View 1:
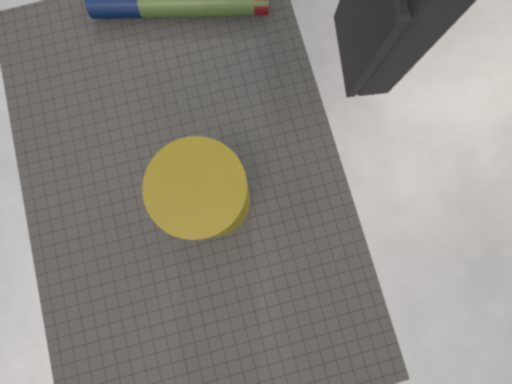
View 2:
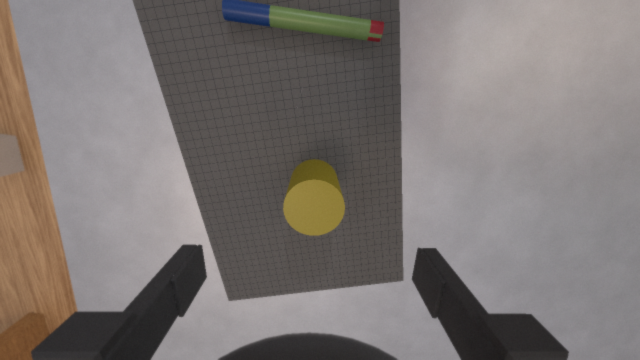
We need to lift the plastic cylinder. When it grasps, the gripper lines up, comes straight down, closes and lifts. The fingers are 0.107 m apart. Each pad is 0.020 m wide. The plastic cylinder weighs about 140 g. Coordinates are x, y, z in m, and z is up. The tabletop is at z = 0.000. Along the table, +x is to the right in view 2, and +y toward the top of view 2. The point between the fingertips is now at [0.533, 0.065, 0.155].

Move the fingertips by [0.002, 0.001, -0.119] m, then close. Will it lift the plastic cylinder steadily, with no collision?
Yes

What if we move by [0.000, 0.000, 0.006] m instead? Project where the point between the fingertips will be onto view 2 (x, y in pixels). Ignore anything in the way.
[310, 270]

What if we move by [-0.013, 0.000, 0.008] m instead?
[284, 274]

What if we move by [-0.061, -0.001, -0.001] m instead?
[191, 263]

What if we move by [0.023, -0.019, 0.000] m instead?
[354, 291]
